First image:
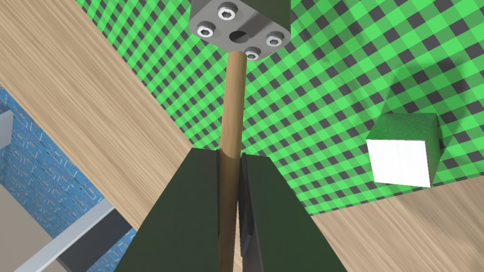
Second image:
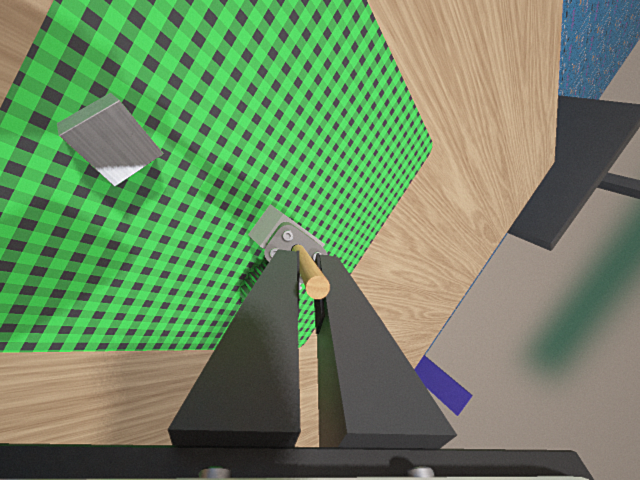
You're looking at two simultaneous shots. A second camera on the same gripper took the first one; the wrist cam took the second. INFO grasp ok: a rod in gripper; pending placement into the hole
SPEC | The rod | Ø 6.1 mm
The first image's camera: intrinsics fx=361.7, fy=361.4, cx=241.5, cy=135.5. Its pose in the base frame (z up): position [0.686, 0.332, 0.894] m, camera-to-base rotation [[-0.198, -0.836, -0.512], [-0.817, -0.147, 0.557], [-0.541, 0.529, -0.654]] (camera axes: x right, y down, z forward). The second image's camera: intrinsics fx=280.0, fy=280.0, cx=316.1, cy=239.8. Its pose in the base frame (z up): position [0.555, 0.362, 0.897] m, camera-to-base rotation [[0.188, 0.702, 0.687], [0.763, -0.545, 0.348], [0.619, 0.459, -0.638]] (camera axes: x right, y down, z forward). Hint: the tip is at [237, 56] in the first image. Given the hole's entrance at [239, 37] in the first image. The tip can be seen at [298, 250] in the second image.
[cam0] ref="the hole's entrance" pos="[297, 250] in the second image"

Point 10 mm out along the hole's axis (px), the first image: [237, 64]
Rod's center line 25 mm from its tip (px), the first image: [231, 130]
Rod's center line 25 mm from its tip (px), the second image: [303, 260]
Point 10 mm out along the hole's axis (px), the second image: [298, 253]
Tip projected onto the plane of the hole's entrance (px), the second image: [297, 249]
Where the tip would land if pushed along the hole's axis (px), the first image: [238, 38]
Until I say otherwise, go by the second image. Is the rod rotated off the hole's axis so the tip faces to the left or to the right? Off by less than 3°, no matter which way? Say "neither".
neither
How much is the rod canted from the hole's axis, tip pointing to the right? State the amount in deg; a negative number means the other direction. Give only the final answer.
-1
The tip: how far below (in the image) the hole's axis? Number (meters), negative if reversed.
-0.0008
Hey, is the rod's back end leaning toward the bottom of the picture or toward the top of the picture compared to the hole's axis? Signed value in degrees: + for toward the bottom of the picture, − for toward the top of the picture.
0
